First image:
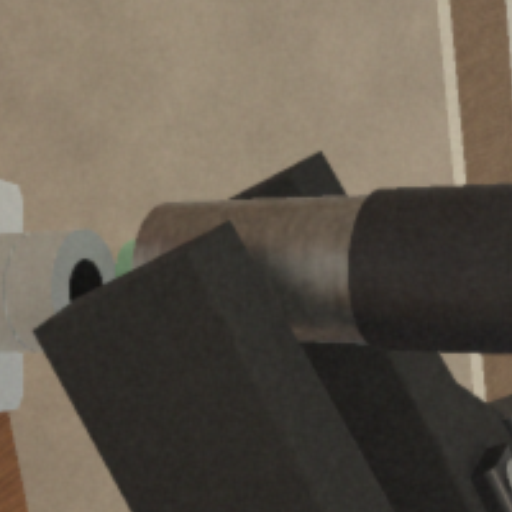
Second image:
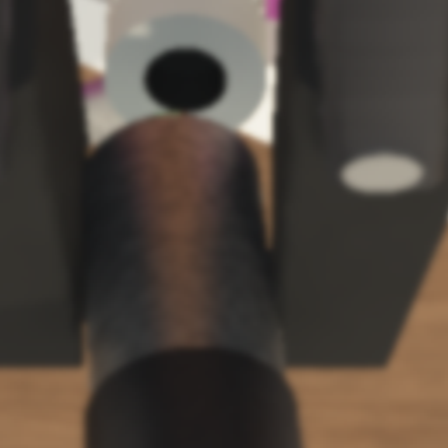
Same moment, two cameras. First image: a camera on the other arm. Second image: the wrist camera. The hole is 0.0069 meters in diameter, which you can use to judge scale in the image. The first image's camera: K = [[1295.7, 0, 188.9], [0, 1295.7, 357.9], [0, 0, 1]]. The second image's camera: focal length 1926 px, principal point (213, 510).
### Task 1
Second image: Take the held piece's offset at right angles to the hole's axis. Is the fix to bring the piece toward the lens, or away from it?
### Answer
Toward the lens, 2 mm.
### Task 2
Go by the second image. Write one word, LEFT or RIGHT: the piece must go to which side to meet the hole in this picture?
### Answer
RIGHT
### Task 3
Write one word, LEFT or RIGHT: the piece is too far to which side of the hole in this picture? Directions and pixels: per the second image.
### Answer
LEFT
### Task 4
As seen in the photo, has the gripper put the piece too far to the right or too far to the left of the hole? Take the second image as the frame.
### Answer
It has put it too far to the left.
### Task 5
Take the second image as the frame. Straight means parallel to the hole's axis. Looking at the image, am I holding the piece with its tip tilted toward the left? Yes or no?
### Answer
Yes
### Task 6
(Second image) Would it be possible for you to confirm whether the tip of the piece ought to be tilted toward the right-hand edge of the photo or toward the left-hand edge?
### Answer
It ought to be tilted toward the right-hand edge.
